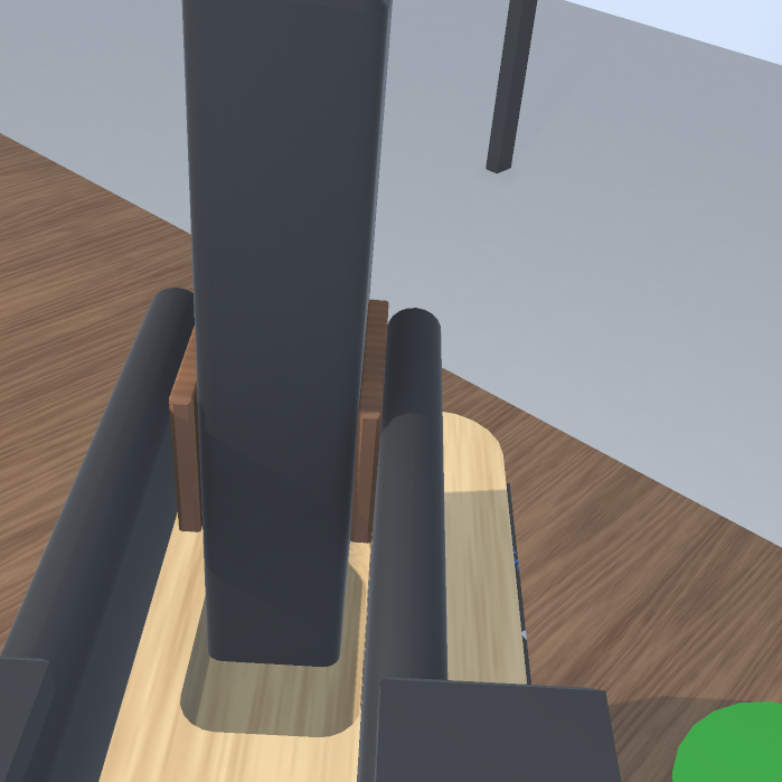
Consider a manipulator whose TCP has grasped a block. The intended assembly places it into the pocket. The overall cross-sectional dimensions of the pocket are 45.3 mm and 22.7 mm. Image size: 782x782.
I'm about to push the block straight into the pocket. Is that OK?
Yes. It's lined up and straight, so slide it straight in.

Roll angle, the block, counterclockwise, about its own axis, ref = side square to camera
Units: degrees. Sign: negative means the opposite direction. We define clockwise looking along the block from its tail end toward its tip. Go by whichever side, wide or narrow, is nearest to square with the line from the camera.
-5

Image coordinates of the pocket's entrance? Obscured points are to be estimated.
[287, 600]

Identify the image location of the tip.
[289, 557]

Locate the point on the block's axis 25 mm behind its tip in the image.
[293, 410]

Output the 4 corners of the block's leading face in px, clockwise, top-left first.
[253, 469], [351, 476], [333, 667], [211, 659]

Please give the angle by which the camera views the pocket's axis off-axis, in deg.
44

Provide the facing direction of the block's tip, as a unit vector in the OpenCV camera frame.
[-0.12, 0.80, 0.58]

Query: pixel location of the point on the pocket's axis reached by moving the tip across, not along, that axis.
[288, 564]

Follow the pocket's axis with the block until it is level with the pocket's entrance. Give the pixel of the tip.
[288, 593]

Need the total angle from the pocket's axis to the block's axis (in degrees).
0
